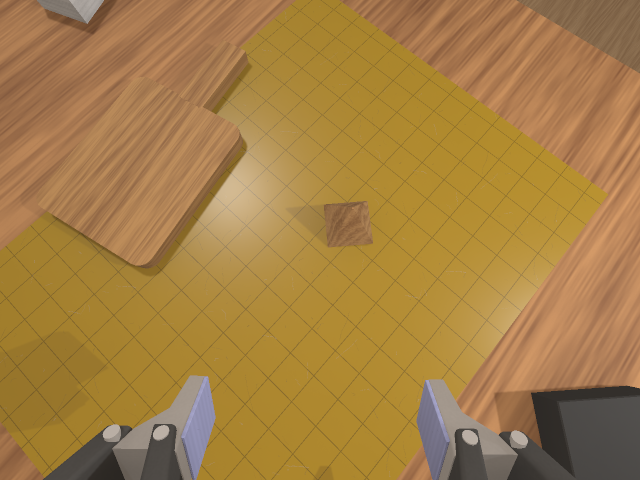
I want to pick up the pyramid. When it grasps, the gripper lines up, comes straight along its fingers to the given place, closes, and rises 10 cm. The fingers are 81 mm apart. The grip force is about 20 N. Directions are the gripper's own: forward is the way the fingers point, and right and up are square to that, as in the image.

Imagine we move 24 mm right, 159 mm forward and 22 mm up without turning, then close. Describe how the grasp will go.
It's held firmly, and lifts cleanly.
